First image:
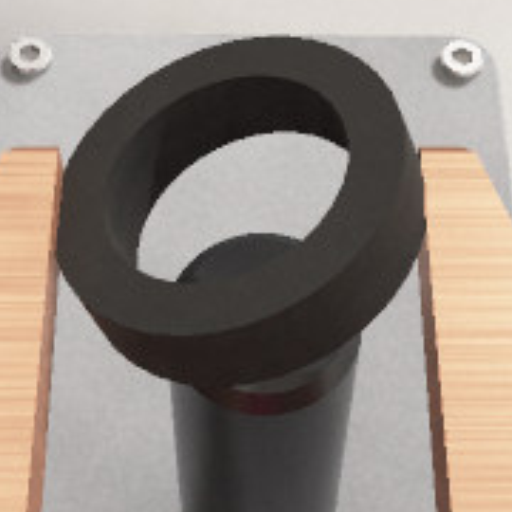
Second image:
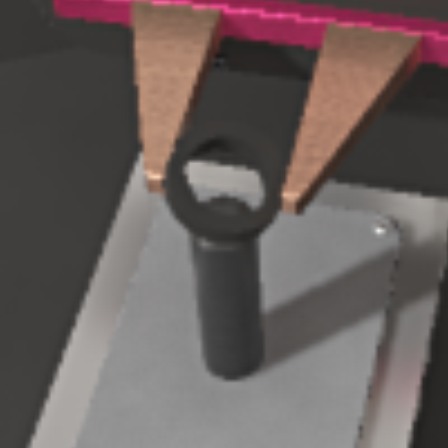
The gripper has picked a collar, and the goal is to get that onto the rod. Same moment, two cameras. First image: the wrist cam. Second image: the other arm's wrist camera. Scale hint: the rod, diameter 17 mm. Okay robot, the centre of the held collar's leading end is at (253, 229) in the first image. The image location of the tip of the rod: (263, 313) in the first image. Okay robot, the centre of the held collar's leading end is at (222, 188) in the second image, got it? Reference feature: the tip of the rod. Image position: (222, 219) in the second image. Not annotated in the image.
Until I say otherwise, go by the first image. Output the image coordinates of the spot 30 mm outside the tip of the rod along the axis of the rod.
(269, 121)
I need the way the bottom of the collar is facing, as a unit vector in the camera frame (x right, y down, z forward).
[0.33, 0.69, 0.64]
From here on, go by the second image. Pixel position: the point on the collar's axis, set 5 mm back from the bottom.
(227, 179)
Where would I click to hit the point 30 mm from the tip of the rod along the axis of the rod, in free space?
(215, 134)
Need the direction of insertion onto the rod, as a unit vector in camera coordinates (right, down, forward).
[0.08, 0.63, 0.77]
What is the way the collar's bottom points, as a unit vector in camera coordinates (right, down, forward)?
[-0.20, 0.42, 0.89]
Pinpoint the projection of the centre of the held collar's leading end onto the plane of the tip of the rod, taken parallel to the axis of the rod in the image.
(224, 223)
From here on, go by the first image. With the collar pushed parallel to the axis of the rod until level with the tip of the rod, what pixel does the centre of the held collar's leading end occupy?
(252, 302)
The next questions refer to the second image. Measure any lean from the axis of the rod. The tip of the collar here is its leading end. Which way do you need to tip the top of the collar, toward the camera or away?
away
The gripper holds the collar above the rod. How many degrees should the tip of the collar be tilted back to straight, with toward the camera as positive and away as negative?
+15°
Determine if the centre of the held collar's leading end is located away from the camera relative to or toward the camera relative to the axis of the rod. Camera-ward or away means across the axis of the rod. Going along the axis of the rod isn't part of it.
toward
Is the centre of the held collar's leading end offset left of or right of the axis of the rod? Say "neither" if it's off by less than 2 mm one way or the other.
neither
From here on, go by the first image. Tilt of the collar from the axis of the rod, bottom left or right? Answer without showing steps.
right
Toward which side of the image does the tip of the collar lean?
Right
